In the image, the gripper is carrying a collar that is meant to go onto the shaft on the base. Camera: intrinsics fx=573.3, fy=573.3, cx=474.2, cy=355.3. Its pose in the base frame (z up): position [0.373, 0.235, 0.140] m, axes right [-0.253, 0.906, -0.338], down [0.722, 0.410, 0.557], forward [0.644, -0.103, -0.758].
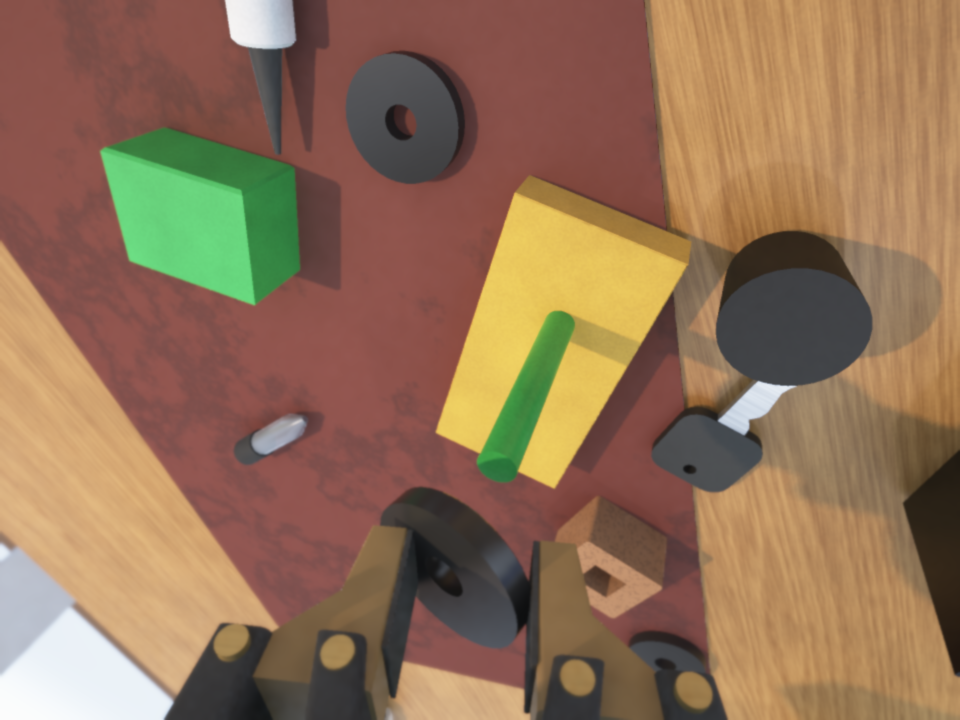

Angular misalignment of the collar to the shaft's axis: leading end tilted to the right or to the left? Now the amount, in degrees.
right, 17.9°
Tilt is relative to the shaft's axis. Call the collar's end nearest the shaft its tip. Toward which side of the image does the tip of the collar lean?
Right
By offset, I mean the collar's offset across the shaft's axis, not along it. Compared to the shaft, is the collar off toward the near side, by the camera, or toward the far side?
Toward the far side, 7.6 mm.
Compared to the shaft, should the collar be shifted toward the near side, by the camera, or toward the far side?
Toward the near side, 7.6 mm.
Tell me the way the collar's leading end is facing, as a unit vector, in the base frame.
[-0.07, 0.31, -0.95]
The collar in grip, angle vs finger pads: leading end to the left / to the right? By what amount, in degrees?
right, 32.3°
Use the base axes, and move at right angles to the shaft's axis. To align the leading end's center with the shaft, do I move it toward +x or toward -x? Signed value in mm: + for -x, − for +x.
7.6
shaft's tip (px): (496,467)
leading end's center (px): (461,557)
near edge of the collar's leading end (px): (478,513)
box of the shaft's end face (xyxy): [477, 451, 517, 482]
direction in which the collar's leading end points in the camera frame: [0.62, -0.45, 0.64]
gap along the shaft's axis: 16.0 mm
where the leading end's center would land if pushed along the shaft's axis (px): (489,491)
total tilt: 18.3°
